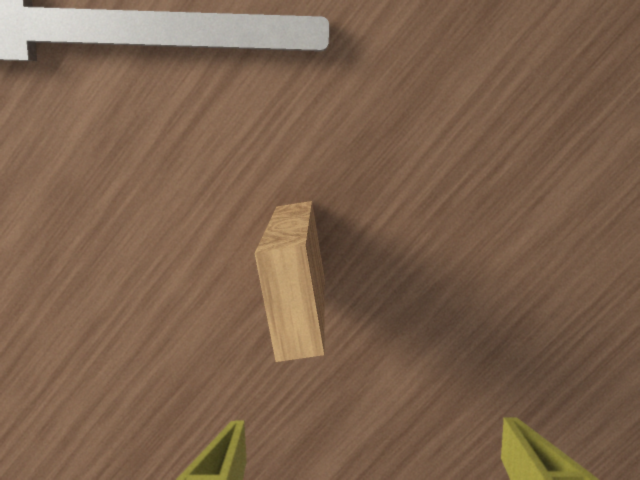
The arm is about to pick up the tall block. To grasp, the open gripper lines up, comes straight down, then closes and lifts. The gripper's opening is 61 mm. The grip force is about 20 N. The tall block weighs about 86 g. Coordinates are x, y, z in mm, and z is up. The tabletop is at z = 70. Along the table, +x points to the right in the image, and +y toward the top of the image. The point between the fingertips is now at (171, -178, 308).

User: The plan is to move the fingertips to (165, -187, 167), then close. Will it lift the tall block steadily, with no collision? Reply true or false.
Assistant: false
